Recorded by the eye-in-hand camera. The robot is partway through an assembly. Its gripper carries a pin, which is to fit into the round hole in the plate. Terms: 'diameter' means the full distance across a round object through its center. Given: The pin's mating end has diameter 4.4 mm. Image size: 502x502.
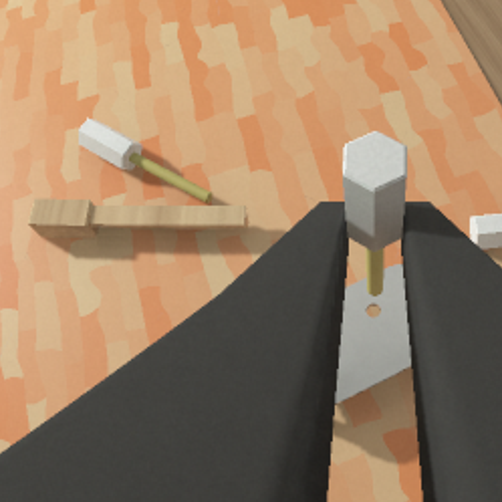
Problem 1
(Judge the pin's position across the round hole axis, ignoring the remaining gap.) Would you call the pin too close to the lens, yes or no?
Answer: Yes
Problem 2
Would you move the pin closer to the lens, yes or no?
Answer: No
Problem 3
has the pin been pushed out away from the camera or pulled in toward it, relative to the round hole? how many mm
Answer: pulled in toward the camera, 4.3 mm
